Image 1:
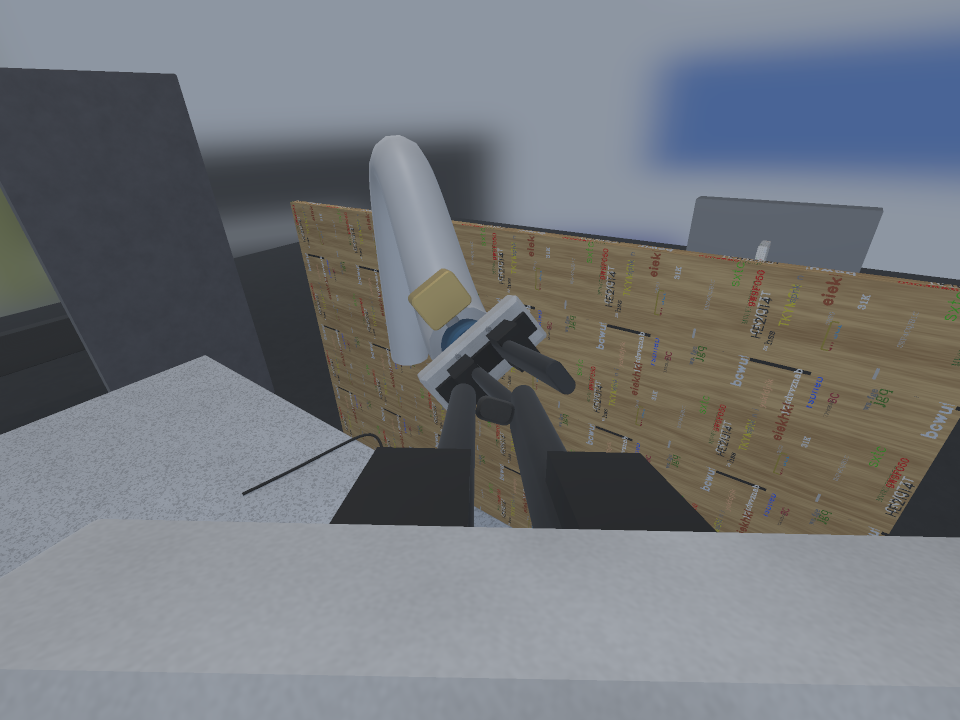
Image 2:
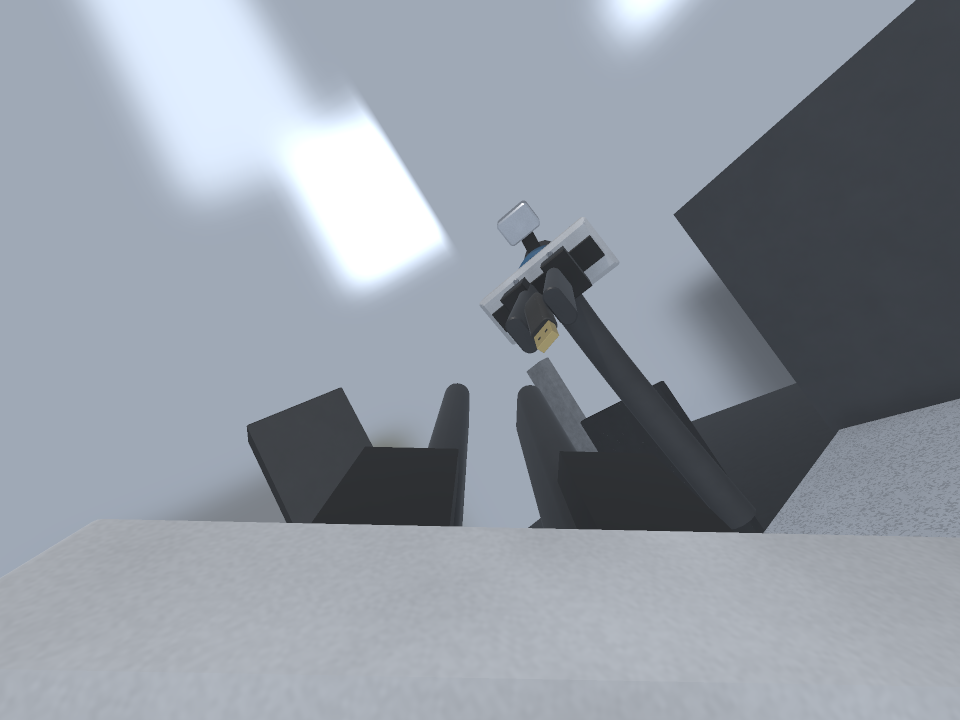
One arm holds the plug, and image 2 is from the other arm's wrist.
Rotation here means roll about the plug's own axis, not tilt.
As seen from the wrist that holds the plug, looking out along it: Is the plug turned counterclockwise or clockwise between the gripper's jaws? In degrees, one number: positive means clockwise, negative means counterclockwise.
14
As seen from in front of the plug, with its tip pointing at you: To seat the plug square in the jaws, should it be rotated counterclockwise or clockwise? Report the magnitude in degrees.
clockwise, 14°
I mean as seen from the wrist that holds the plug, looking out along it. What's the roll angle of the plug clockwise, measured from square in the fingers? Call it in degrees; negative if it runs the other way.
14
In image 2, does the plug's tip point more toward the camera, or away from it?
toward
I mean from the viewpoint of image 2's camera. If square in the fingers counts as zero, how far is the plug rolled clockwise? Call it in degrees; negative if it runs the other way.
-14
